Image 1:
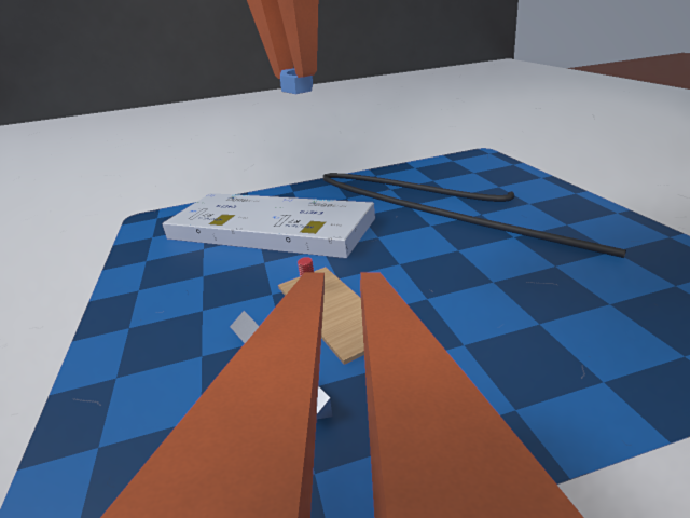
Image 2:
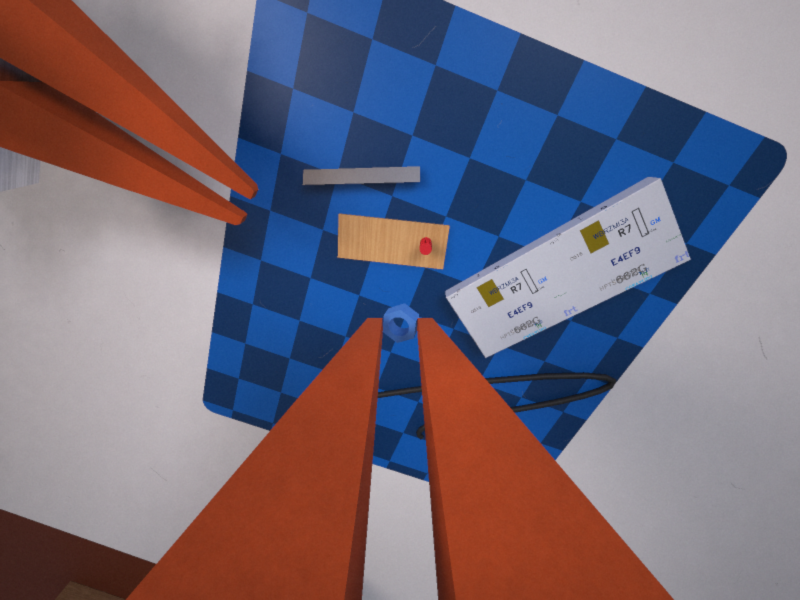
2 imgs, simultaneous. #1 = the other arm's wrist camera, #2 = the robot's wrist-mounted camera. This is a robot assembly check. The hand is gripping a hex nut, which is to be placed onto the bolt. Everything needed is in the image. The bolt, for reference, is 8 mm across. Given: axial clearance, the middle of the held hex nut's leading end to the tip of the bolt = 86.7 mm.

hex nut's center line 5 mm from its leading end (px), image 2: [399, 324]
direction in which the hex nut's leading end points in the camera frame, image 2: [0.25, -0.38, 0.89]
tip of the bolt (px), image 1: [304, 260]
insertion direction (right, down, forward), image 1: [0.10, 0.87, 0.48]
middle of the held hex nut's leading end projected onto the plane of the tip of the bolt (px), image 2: [412, 258]
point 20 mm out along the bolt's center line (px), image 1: [299, 226]
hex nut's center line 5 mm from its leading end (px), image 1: [296, 77]
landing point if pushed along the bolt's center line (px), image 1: [322, 262]
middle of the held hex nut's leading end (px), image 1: [297, 89]
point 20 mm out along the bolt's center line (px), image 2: [425, 258]
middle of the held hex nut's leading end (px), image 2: [403, 319]
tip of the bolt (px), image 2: [425, 249]
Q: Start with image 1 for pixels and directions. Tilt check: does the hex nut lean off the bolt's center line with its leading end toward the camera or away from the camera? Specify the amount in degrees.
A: 9° away
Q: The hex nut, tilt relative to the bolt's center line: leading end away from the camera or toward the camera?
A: away
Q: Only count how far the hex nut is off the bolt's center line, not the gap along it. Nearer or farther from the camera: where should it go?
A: farther
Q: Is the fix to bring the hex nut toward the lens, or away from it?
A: Away from the lens, 5 mm.
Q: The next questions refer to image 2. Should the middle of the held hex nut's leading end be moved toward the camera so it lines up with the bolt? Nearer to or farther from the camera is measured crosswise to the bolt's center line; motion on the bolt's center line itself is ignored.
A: yes
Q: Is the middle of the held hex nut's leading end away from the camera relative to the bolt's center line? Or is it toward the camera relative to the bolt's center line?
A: away
